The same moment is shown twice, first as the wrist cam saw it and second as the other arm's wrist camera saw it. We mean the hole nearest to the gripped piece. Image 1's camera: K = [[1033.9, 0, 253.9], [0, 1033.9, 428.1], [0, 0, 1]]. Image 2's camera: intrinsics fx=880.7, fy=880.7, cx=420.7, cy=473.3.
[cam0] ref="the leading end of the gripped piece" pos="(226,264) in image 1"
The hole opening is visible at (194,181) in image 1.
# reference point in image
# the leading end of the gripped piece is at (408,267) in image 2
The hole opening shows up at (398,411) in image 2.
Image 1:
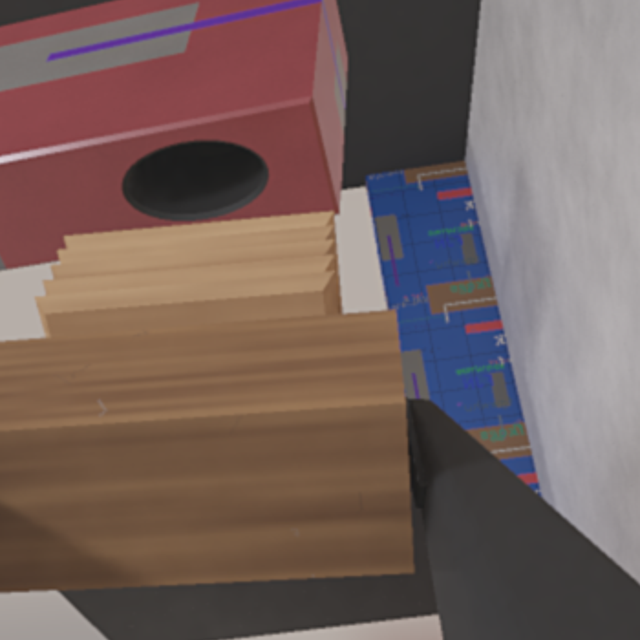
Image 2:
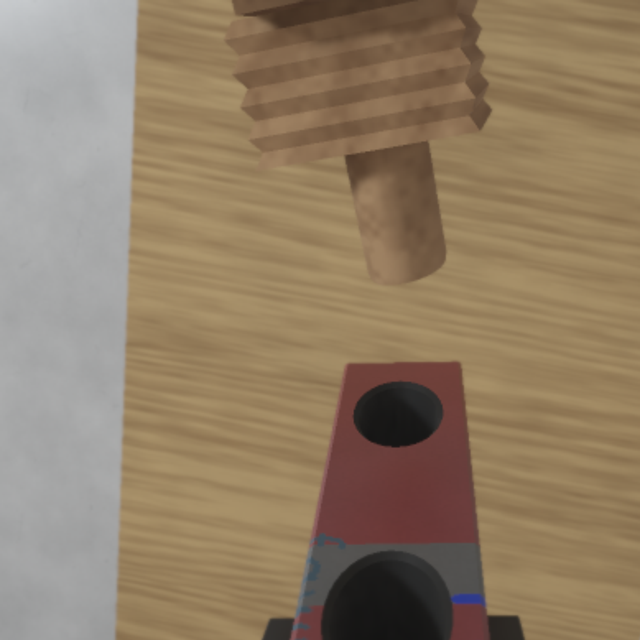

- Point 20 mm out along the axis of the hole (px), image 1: (180,242)
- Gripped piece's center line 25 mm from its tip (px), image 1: (213,337)
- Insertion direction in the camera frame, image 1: [0.09, -0.71, 0.70]
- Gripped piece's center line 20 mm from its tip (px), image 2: (388,155)
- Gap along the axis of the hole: 25.7 mm
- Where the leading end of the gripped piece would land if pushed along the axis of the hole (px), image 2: (411,393)
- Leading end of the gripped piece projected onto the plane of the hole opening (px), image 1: (240,185)
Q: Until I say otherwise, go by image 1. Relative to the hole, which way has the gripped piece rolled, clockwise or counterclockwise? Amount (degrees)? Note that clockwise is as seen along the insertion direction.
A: 6.5° clockwise
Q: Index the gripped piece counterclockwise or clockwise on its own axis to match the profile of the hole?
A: Counterclockwise
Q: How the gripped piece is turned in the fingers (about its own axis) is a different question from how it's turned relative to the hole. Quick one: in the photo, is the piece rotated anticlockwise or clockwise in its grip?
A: It's rotated anticlockwise in its grip.
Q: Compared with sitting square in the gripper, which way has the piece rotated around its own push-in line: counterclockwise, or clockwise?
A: It has rotated counterclockwise, by 7.2 degrees.
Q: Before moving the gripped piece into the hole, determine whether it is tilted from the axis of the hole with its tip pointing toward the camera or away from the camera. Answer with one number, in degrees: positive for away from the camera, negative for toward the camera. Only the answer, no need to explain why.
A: +9.8
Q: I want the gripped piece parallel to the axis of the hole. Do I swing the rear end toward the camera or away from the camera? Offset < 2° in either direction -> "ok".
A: Away
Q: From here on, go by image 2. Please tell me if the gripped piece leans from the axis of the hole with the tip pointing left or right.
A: Right
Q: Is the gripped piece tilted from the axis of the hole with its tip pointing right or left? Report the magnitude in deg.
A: 9.0° right
